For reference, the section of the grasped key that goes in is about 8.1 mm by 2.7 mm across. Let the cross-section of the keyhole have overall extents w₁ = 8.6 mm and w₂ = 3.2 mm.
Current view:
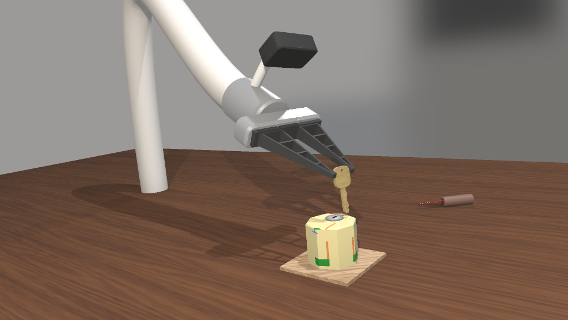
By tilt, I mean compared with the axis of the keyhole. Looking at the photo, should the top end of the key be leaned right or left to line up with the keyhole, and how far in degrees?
Right, 4°
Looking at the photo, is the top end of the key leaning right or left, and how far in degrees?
Left, 4°
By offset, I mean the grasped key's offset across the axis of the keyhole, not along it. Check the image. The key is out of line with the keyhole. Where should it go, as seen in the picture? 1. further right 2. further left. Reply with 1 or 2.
2
